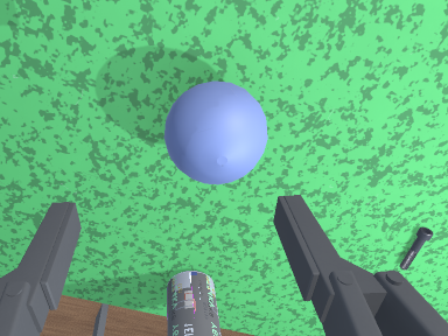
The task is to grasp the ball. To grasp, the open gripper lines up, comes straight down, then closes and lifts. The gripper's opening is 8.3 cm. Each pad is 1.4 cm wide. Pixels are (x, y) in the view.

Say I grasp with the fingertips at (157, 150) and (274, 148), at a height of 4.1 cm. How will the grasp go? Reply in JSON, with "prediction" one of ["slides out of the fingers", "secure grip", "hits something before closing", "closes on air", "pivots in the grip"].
{"prediction": "secure grip"}
